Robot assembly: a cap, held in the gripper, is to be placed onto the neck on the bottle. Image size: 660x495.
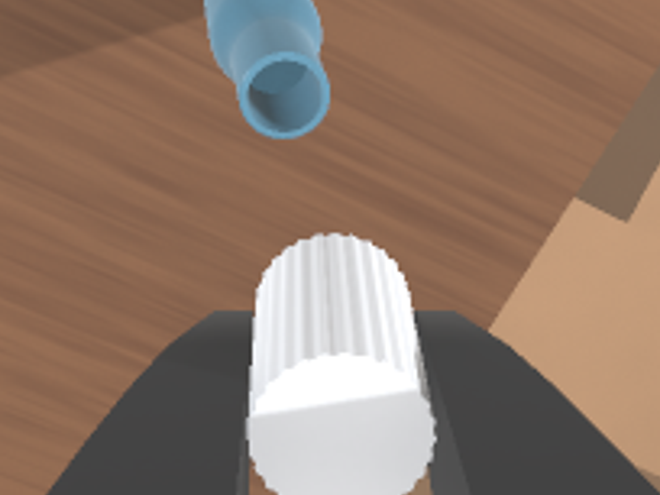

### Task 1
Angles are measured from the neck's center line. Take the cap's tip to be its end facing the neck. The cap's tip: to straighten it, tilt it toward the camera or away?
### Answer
Toward, by 4°.

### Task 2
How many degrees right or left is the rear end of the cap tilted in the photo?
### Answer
5° left.

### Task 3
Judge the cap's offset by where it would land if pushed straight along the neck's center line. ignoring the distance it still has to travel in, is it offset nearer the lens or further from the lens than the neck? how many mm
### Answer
further from the lens, 12.0 mm
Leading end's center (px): [332, 304]
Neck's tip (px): [284, 96]
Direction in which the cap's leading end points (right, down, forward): [0.00, -0.33, 0.94]
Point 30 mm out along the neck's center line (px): [309, 176]
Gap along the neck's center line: 39.4 mm
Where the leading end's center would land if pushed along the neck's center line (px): [296, 176]
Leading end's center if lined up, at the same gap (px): [319, 207]
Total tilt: 6°
